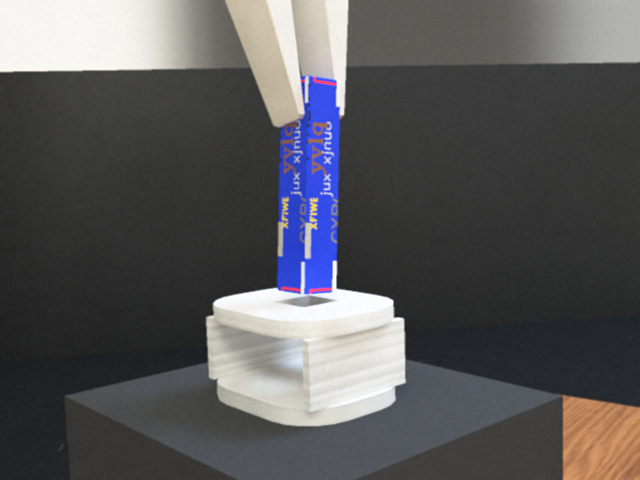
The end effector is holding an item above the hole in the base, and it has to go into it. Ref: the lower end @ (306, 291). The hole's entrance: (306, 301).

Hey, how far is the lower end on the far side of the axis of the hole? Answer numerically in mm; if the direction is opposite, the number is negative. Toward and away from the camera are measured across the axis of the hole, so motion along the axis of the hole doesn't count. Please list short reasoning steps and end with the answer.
Lower end at (306, 291), hole at (306, 301)
Gap along the axis ≈ 3.3 mm
Pushed straight in, it lands at (306, 301)
Its miss has a component of 0.0 px towards the camera
Scale that way ≈ 0.53 px/mm
Offset = 0.0 / 0.53 = 0.0 mm
Answer: 0.0

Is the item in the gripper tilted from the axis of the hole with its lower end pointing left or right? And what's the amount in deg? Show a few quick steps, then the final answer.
Lower end at (306, 291)
50 mm back along its center line: (309, 147)
If it were straight, that would be at (301, 146)
The difference has a component of 7.9 px right
At about 2.92 px/mm, that's 7.9 / 2.92 = 2.7 mm
Its rear end leans asin(2.7 / 50) = 3° that way, so its lower end points left
Answer: Left, 3°

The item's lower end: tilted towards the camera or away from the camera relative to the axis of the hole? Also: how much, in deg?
Towards, 4°
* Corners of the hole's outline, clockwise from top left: (273, 301), (309, 295), (340, 300), (304, 307)
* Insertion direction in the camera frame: [0.03, 0.99, 0.12]
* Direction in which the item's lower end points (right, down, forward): [-0.02, 1.00, 0.04]
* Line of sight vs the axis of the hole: 79°
